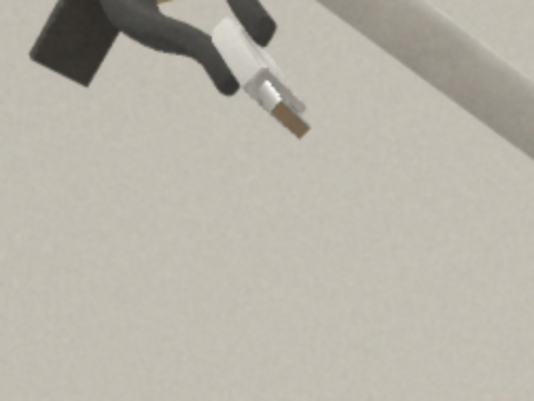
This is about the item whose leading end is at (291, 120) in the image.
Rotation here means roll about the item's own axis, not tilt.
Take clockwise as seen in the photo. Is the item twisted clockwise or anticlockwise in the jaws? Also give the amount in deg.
12° clockwise

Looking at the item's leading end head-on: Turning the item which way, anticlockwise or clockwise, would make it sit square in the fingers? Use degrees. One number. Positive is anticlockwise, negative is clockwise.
12
